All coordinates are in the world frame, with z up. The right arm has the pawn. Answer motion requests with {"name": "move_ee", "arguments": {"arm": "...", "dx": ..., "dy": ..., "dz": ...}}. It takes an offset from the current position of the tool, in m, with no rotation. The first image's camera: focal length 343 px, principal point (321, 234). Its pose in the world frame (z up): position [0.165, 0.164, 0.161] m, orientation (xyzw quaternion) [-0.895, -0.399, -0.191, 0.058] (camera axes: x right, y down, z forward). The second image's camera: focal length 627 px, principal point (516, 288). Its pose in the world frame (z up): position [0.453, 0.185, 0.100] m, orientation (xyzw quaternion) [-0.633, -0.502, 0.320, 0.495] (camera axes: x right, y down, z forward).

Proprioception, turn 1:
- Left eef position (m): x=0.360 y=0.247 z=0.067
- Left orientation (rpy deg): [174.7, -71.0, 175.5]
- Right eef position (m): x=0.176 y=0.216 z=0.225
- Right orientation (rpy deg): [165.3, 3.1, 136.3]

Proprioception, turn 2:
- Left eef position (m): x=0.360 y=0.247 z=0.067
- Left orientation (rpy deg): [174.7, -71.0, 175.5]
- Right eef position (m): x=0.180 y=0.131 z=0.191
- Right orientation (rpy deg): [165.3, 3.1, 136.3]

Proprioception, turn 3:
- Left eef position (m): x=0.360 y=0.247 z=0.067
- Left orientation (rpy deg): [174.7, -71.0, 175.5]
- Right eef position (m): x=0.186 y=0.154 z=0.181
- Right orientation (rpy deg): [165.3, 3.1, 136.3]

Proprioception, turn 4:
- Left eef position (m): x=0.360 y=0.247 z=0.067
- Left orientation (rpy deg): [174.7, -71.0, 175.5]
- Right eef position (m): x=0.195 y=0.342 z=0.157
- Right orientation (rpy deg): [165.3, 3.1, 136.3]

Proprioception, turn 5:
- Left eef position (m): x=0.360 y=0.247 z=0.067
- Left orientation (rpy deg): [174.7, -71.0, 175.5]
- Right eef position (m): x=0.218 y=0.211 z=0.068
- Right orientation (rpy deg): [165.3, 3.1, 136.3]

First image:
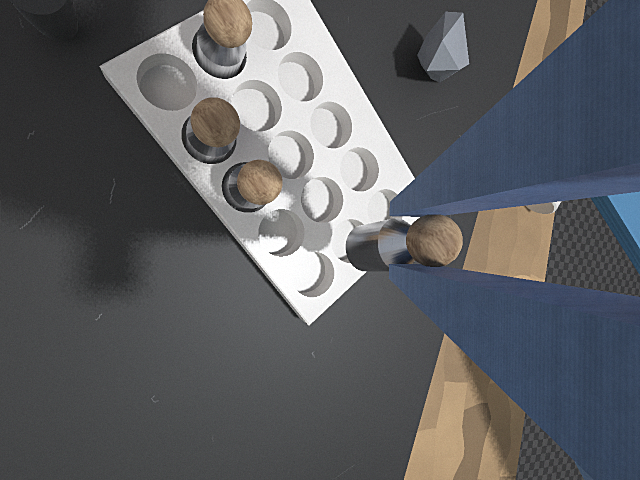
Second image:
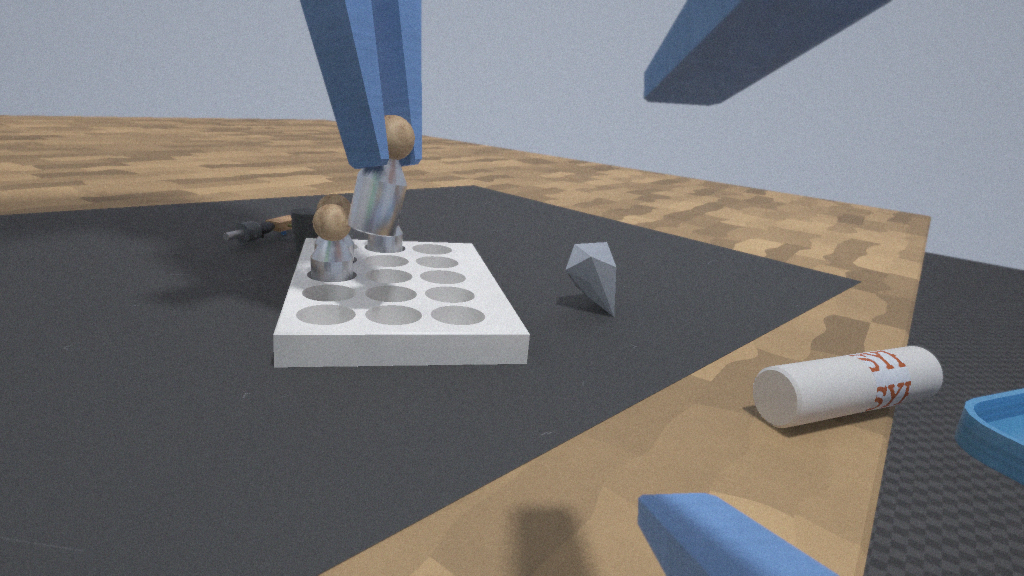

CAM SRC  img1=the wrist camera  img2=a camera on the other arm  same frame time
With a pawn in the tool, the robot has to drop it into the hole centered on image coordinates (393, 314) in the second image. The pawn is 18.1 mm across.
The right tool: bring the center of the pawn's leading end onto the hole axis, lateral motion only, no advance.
{"name": "move_ee", "arguments": {"arm": "right", "dx": 0.007, "dy": 0.008, "dz": 0.000}}
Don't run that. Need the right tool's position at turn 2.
x=0.180 y=0.131 z=0.191
